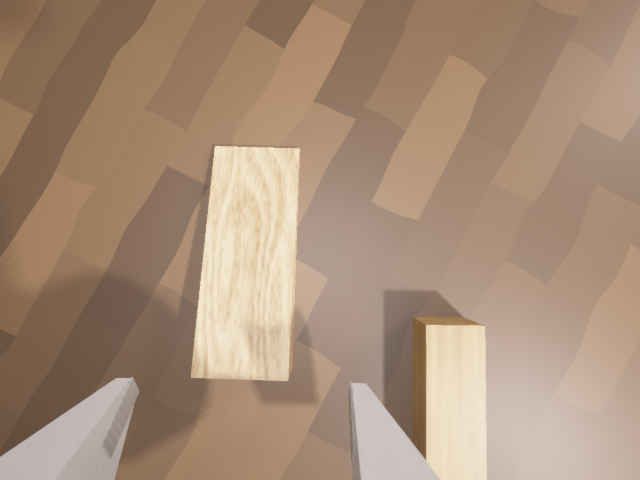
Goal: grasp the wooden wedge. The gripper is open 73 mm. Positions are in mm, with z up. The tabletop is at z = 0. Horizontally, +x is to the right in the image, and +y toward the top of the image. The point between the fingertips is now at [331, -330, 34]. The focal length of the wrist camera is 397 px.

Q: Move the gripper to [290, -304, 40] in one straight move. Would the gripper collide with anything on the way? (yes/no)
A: no
